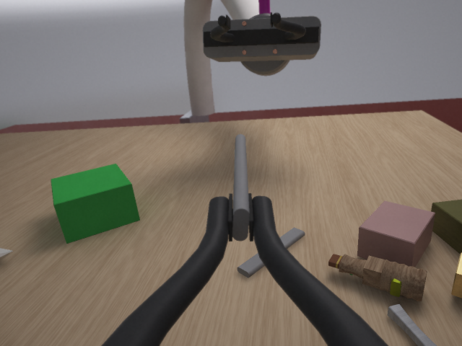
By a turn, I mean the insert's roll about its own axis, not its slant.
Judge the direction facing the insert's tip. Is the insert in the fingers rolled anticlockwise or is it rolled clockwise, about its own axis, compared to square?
Anticlockwise

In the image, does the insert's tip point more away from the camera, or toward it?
Away

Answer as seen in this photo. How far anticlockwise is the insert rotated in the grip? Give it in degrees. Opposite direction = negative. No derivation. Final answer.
-4
